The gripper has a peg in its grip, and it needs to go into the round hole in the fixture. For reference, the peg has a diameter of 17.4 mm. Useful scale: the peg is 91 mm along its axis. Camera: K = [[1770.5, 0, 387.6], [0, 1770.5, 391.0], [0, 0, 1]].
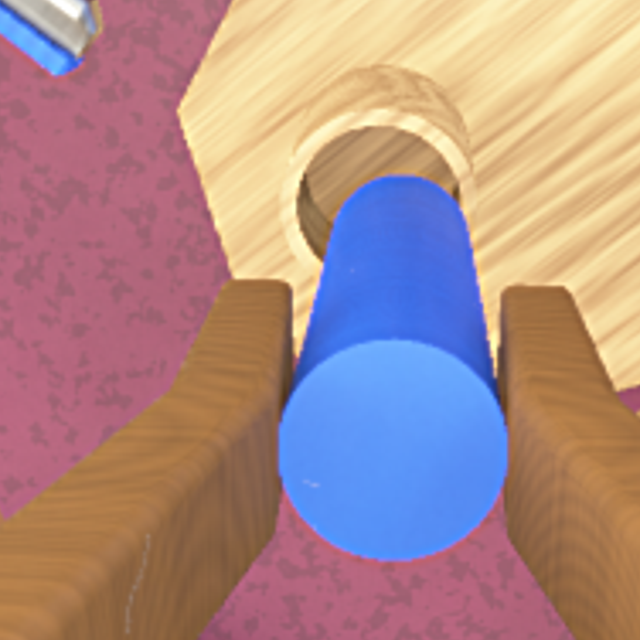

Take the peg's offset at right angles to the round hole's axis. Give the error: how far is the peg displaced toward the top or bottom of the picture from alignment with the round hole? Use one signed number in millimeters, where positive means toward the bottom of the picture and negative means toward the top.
+4 mm

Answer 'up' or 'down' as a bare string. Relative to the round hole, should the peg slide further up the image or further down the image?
up

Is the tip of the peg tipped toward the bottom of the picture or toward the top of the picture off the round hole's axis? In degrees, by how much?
5° down

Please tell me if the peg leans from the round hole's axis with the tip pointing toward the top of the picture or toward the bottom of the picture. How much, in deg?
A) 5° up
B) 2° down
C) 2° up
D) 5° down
D

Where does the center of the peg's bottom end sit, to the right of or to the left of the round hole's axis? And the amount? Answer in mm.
3 mm right

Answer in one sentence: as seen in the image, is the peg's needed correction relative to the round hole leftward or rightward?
Its needed correction is leftward.

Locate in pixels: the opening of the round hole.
(378, 207)

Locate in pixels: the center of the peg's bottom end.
(400, 243)

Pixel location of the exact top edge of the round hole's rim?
(378, 125)

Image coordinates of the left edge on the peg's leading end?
(331, 243)

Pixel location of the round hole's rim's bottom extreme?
(379, 286)

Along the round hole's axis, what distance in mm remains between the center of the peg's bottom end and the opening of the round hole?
Unclear from nearly end-on: roughly 0 to 6 mm. A side view would help.

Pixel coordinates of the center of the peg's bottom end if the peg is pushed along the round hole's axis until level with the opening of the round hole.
(400, 237)
